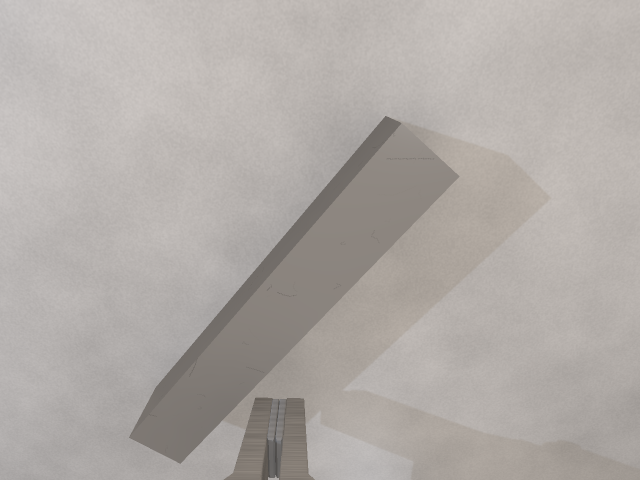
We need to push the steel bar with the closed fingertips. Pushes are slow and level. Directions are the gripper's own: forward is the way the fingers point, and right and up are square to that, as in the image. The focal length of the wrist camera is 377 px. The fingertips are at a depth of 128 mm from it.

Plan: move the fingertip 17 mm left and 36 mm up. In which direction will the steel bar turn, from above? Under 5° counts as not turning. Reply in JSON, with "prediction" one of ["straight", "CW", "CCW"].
{"prediction": "CW"}
